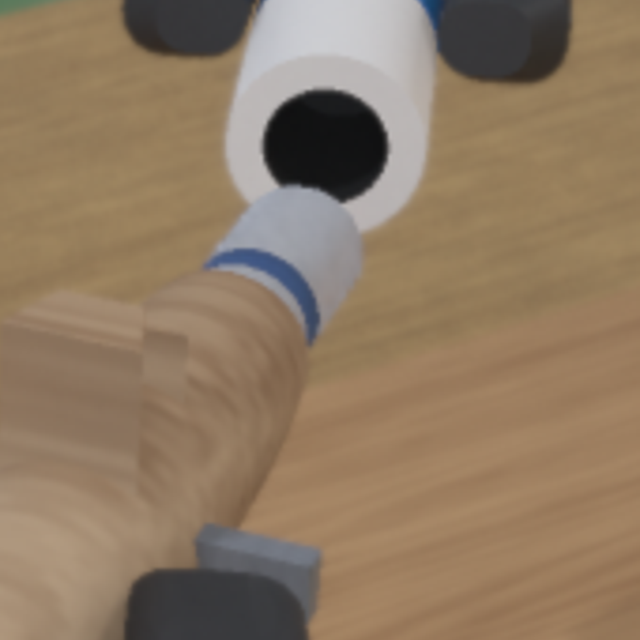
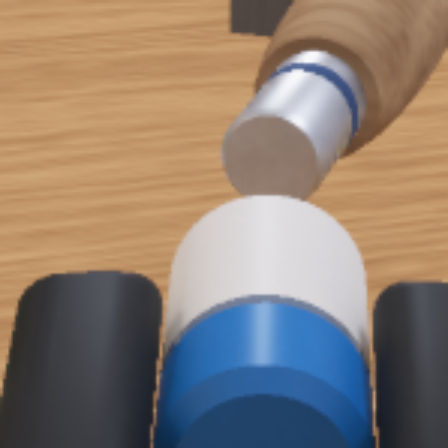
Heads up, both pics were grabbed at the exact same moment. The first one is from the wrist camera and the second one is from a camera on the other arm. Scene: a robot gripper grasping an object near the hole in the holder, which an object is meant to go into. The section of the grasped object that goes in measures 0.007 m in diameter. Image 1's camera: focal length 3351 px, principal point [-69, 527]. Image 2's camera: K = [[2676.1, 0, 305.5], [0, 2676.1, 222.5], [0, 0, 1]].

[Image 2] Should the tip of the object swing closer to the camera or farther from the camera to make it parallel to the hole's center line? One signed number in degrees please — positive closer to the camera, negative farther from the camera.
-2
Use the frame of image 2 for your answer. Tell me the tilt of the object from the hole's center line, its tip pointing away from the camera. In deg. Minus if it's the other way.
-2
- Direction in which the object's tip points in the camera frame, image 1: [0.40, -0.49, 0.78]
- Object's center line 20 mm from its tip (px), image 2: [338, 71]
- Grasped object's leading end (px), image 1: [305, 240]
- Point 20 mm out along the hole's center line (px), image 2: [270, 163]
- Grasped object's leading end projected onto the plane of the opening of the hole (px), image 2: [268, 260]
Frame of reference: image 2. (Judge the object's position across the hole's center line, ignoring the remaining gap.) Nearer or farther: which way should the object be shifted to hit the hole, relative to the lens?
Farther
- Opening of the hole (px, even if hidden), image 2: [267, 286]
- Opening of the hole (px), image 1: [325, 147]
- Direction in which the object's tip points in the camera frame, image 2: [-0.23, 0.34, -0.91]
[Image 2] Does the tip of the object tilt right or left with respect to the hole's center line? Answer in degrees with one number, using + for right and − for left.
-13
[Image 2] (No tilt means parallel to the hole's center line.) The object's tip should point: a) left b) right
b
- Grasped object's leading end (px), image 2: [270, 161]
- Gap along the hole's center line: 16.1 mm
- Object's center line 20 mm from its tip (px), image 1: [179, 411]
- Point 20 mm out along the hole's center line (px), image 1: [297, 300]
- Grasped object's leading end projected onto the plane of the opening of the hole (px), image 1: [327, 121]
